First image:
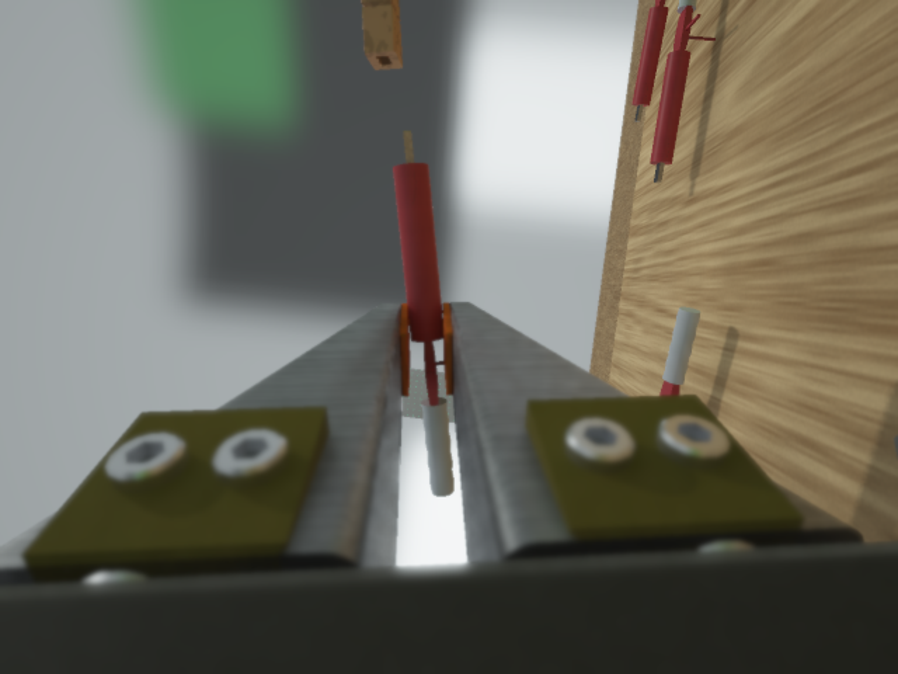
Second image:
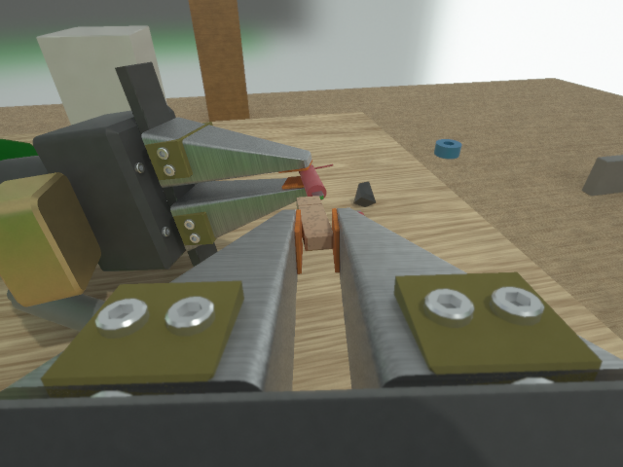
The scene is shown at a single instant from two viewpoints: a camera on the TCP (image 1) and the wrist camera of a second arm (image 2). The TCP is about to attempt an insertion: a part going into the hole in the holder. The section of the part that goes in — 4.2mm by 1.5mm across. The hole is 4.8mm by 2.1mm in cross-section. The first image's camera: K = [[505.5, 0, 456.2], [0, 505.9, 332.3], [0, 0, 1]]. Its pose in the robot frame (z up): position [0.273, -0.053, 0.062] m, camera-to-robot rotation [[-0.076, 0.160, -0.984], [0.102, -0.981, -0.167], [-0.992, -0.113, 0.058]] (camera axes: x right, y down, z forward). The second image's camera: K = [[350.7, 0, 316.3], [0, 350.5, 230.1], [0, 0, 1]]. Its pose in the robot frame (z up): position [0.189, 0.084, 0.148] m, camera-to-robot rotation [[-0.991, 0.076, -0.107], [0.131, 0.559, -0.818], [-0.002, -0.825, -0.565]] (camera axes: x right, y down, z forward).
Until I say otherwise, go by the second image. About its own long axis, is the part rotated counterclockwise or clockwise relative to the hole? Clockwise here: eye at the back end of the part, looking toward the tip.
Clockwise

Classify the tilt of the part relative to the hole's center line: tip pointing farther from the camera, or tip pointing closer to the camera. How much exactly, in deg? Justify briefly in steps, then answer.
Tip at (319, 198)
30 mm back along its center line: (310, 178)
If it were straight, that would be at (310, 175)
The difference has a component of 2.9 px farther from the camera
At about 2.08 px/mm, that's 2.9 / 2.08 = 1.4 mm
Its back end leans asin(1.4 / 30) = 3° that way, so its tip points closer to the camera
Answer: 3° closer

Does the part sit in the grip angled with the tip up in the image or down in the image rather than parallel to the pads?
Up

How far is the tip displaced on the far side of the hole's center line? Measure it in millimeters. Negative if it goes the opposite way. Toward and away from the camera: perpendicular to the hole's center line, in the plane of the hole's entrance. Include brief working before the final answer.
The second image: tip at (319, 198), hole at (308, 203)
The first image: tip at (407, 133), hole at (384, 61)
Let g be the gap along the axis, d the offset away from the second image's camera, and s the offset to the right in the second image
s ≈ 4.4 mm
In the second image it looks 0.8 mm out along the axis: 0.38 g - 0.92 d + 0.04 s = 0.8
In the first image it looks 12.2 mm out along the axis: 0.94 g + 0.03 d + 0.33 s = 12.2
Solving: g = 11.3 mm, d = 4.0 mm
Answer: 4.0
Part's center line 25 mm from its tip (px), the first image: (420, 264)
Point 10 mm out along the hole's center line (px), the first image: (387, 120)
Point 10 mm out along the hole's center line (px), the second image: (305, 193)
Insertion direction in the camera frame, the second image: [0.13, 0.44, -0.89]
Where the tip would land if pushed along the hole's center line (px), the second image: (323, 209)
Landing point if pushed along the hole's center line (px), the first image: (404, 70)

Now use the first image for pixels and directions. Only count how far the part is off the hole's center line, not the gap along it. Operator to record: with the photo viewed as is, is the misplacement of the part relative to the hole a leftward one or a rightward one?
Rightward

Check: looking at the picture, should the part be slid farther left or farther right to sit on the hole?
Farther left

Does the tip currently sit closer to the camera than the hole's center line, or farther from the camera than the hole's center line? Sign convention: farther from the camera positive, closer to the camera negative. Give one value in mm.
4.8

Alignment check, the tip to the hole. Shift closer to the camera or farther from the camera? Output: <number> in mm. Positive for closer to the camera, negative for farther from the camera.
4.8
